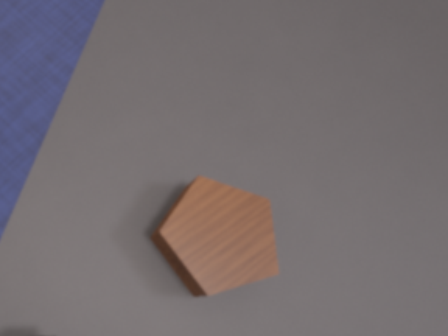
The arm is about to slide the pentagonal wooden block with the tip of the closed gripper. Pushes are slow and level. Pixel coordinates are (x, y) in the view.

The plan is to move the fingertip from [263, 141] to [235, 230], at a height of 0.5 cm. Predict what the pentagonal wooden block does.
It slides, and turns clockwise by about 25° (seen from above).
